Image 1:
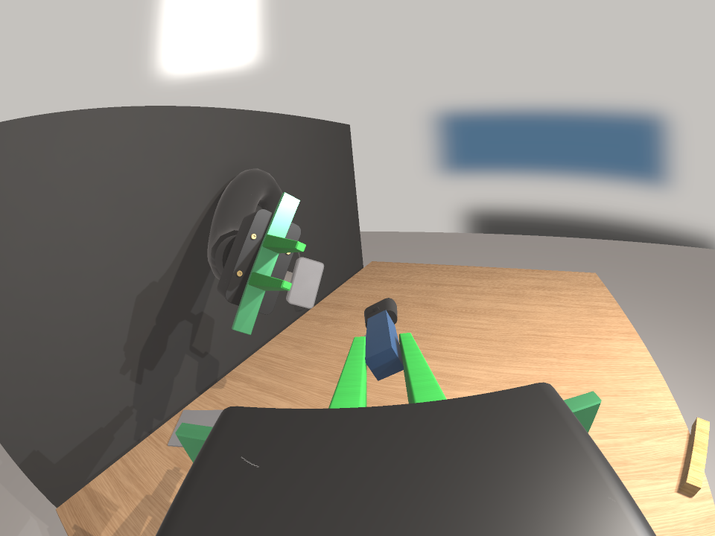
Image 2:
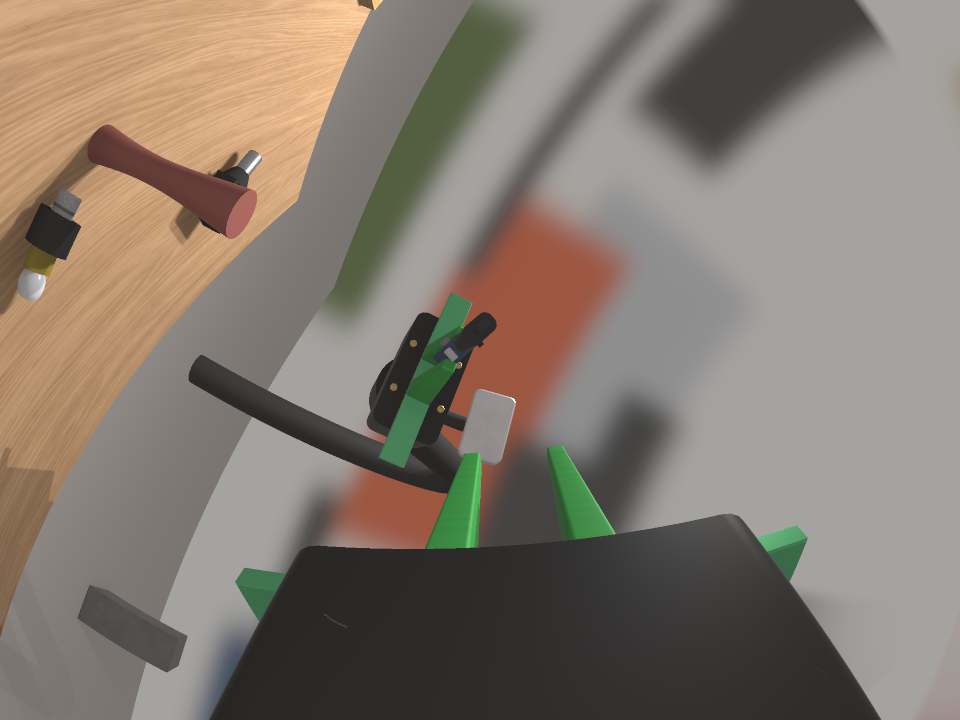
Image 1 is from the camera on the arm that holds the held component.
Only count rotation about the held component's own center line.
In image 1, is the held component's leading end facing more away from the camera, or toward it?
Away
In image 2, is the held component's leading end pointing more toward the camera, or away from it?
Toward
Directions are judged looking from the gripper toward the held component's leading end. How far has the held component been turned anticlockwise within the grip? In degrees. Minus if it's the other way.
23.7
